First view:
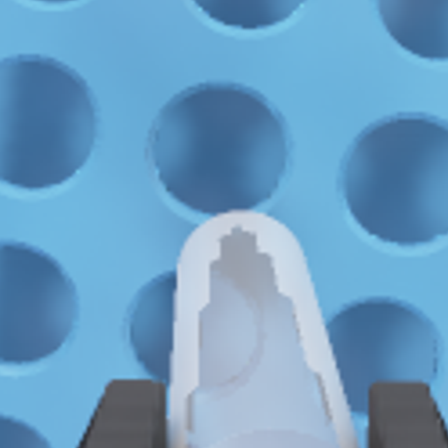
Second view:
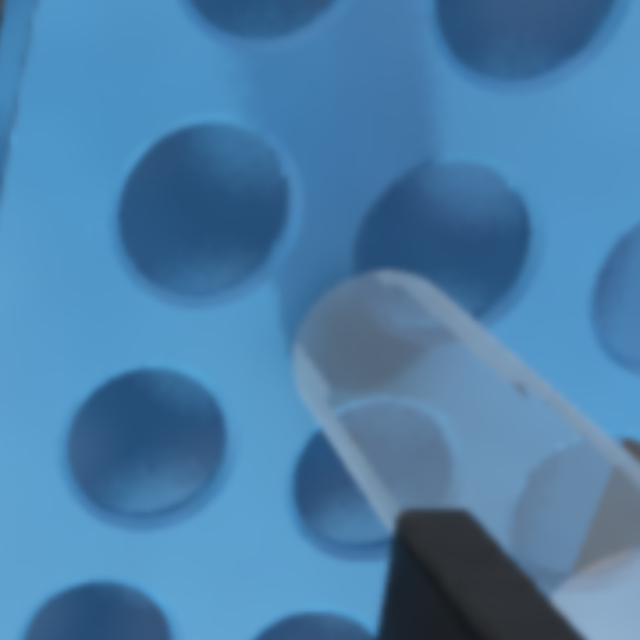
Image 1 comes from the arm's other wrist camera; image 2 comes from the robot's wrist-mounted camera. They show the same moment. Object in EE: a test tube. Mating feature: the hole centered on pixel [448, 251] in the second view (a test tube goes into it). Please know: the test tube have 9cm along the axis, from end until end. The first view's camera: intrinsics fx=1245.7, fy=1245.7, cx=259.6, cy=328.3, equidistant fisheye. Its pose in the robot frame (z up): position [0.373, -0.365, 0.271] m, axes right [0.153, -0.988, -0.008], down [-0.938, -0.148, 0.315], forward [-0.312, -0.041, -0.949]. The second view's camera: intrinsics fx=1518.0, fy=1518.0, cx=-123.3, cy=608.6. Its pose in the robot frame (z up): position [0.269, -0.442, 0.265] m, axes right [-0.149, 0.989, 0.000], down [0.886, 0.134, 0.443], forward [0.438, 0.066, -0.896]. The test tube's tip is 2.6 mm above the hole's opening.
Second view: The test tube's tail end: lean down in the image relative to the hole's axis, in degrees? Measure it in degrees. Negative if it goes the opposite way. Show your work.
Leading end at [374, 350]
50 mm back along its center line: [492, 486]
If it were straight, that would be at [517, 492]
The difference has a component of 6.0 px up in the image
At about 9.27 px/mm, that's 6.0 / 9.27 = 0.6 mm
Its tail end leans asin(0.6 / 50) = 1° that way, so its leading end points down in the image
Answer: -1
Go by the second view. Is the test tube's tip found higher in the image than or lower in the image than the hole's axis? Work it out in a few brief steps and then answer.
Leading end at [374, 350], hole at [448, 251]
Gap along the axis ≈ 2.6 mm
Pushed straight in, it lands at [368, 345]
Its miss has a component of 94.8 px down in the image
Scale that way ≈ 7.59 px/mm
Offset = 94.8 / 7.59 = 12.5 mm
Answer: lower
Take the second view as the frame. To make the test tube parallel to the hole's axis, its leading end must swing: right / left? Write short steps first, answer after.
Leading end at [374, 350]
50 mm back along its center line: [492, 486]
If it were straight, that would be at [517, 492]
The difference has a component of 26.4 px left
At about 9.77 px/mm, that's 26.4 / 9.77 = 2.7 mm
Its tail end leans asin(2.7 / 50) = 3° that way, so its leading end points right
Answer: left
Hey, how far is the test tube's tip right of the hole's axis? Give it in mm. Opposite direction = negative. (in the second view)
-8.5
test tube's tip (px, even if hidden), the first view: [241, 272]
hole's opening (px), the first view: [192, 337]
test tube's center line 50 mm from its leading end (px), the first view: [254, 381]
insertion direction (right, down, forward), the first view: [0.01, -0.31, 0.95]
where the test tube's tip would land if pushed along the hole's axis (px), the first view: [242, 267]
